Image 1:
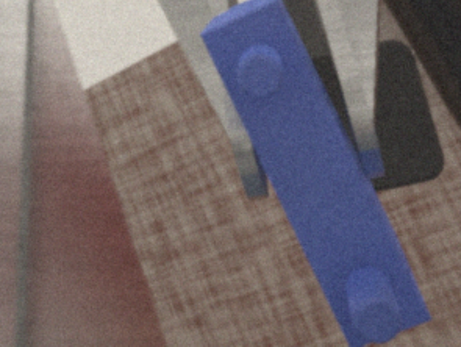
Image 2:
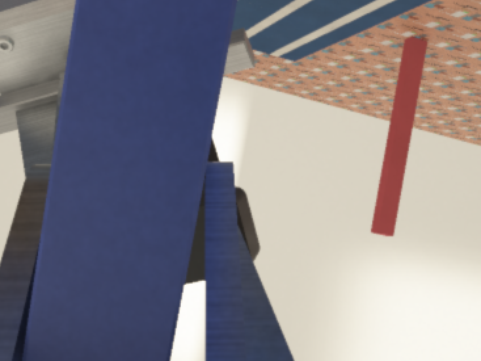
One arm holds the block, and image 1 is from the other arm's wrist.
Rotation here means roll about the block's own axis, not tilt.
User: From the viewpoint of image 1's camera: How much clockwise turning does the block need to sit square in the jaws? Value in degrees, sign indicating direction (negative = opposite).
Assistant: 11
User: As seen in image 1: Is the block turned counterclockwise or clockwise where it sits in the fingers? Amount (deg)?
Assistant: counterclockwise, 11°
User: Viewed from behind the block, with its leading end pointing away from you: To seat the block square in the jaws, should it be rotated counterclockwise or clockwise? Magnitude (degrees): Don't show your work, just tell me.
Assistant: counterclockwise, 11°
